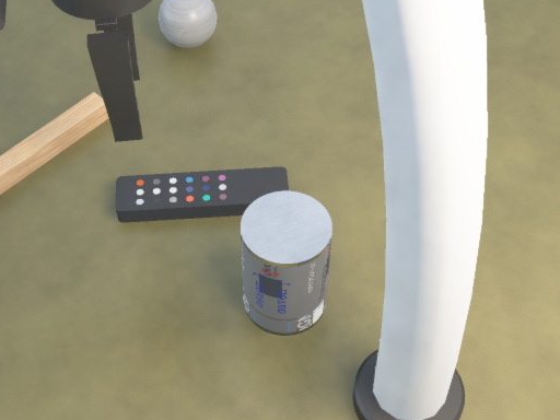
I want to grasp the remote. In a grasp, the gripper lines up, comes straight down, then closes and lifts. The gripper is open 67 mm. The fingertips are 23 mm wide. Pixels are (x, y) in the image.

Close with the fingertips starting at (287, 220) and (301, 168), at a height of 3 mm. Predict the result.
It slips out as the fingers close.
